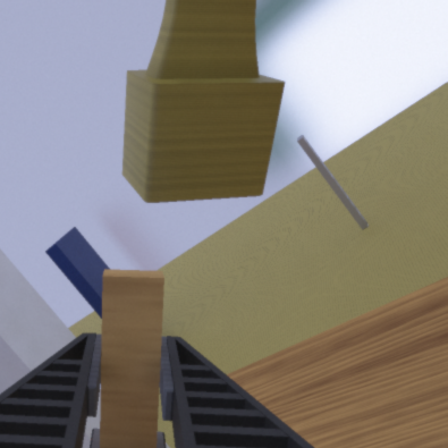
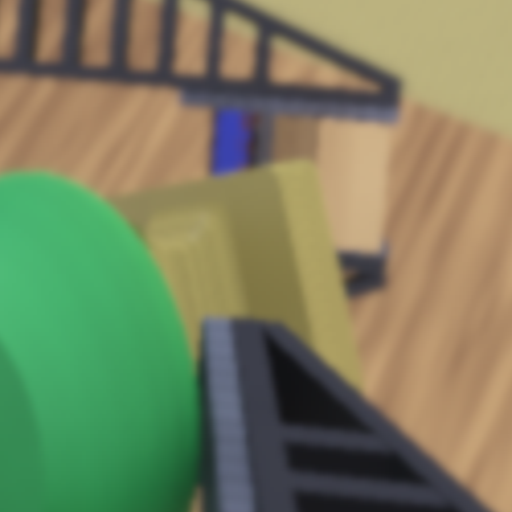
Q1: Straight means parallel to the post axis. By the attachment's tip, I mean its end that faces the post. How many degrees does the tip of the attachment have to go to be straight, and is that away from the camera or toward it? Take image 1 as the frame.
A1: 16.8°, toward the camera

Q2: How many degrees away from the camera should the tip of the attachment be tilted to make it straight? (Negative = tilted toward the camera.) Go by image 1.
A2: -16.8°

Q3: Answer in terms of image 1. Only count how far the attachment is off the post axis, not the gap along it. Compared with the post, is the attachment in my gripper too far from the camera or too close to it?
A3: It's too close to the camera.

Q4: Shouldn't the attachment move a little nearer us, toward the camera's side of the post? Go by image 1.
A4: No

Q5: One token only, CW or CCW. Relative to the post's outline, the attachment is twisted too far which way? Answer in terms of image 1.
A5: CCW

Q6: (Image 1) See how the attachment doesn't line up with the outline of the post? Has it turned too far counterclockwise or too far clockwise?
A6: counterclockwise

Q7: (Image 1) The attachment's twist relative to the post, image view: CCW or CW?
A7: CCW

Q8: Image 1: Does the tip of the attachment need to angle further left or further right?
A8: Further right

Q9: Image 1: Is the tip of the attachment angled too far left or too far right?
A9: Too far left

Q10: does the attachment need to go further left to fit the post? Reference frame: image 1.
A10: yes

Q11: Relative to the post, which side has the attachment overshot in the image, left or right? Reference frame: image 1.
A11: Right

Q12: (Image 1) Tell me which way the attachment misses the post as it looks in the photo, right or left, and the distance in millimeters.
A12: Right, 11.9 millimeters

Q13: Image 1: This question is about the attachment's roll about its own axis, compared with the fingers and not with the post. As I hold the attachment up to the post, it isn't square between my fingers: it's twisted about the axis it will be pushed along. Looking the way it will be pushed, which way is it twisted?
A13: Counterclockwise
